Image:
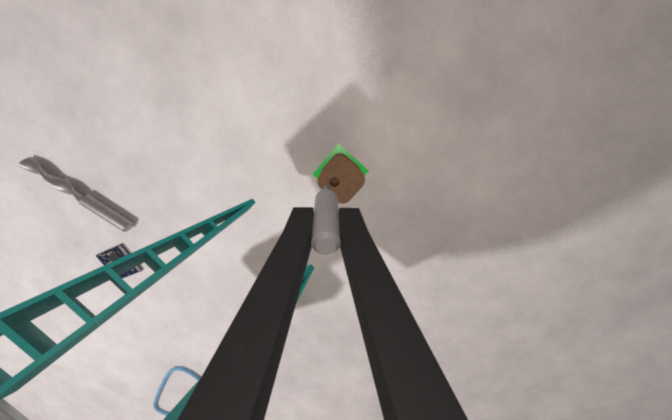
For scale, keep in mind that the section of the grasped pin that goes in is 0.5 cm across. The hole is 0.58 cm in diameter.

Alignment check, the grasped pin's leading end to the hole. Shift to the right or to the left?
right

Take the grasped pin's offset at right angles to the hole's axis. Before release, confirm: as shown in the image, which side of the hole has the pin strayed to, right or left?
Left

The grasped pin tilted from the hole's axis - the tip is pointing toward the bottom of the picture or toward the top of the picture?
up

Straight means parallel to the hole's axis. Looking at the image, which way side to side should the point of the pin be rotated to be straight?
Right

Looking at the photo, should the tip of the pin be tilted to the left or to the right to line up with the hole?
To the right.

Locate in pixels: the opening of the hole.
[334, 182]

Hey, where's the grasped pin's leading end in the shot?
[326, 184]

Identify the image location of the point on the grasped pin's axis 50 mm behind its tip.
[326, 236]

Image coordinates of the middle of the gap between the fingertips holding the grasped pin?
[326, 215]

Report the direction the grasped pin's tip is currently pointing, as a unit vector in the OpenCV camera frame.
[-0.03, -0.52, 0.85]

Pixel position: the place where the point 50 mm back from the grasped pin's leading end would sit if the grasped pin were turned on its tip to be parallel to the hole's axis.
[321, 205]

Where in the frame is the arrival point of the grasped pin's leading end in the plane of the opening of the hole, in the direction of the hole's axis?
[326, 183]
